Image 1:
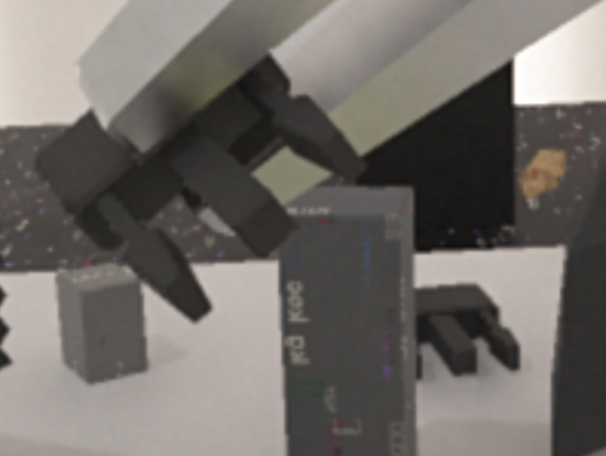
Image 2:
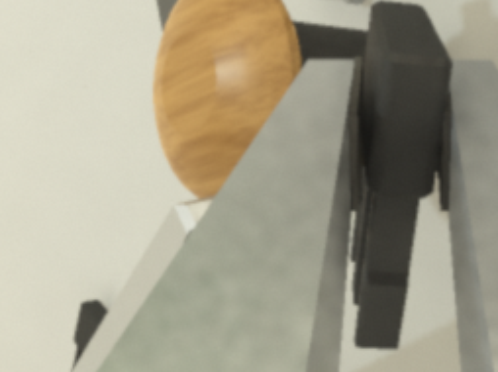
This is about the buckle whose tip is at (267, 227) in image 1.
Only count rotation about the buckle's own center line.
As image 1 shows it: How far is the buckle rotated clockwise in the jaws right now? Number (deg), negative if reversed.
5
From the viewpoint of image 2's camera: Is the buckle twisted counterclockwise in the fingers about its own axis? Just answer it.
yes
